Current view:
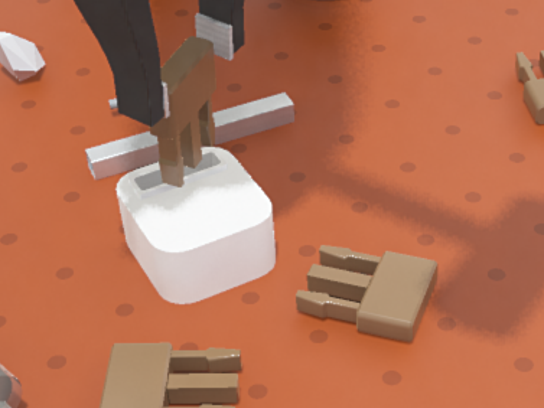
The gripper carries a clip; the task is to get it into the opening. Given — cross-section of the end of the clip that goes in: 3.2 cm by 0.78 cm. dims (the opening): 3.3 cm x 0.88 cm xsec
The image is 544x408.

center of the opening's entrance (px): (177, 170)
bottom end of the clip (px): (189, 162)
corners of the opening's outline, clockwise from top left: (132, 178), (212, 151), (222, 163), (141, 191)
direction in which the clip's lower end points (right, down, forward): [-0.01, 0.73, 0.69]
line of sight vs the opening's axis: 53°

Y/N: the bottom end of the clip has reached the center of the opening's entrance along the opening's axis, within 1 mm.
no
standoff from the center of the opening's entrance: 6.1 mm
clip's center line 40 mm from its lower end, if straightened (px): (176, 72)
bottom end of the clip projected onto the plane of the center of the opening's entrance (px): (191, 175)

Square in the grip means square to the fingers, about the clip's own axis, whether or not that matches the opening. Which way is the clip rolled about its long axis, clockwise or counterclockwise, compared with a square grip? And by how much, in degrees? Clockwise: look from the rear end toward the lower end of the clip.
counterclockwise, 9°

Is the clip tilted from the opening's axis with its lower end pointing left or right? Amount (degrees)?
left, 2°

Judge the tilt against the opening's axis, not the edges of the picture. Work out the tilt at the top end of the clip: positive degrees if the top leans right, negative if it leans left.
+2°

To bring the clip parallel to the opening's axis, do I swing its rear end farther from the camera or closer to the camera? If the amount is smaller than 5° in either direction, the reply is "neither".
neither

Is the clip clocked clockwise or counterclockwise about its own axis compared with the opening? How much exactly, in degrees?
counterclockwise, 39°

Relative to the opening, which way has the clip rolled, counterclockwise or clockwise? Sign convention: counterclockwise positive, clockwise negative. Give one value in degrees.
39

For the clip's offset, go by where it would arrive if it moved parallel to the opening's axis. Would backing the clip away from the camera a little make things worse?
No

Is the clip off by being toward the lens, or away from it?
Toward the lens, 3.7 mm.
